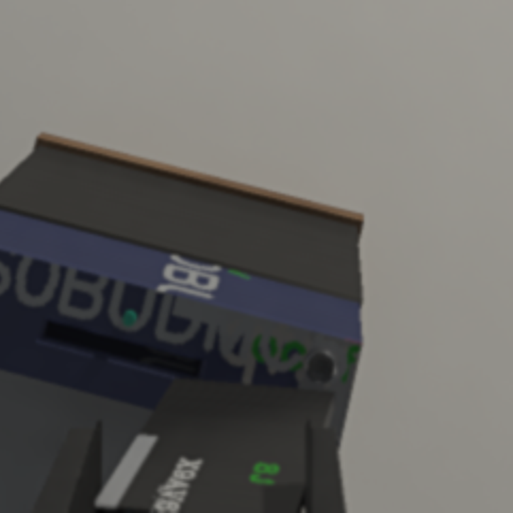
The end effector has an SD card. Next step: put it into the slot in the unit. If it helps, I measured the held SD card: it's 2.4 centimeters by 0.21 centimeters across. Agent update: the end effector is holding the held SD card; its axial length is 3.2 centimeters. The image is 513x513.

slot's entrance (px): x=121, y=350
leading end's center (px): x=253, y=391
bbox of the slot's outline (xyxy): [41, 321, 201, 379]
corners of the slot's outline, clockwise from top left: x=46, y=321, x=201, y=362, x=197, y=379, x=41, y=338
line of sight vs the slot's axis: 24.8 degrees
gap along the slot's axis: 4 mm
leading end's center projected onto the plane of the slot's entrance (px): x=255, y=379
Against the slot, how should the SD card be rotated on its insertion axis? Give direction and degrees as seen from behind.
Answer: Clockwise 13.6°
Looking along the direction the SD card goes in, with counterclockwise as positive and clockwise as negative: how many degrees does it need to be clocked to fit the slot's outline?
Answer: -13.6°
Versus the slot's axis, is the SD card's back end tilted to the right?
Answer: no
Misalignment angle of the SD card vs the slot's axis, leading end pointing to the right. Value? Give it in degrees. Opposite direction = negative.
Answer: 8.7
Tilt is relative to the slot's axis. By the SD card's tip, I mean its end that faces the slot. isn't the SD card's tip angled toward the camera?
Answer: yes
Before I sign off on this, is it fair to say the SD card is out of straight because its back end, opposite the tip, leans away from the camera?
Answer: Yes
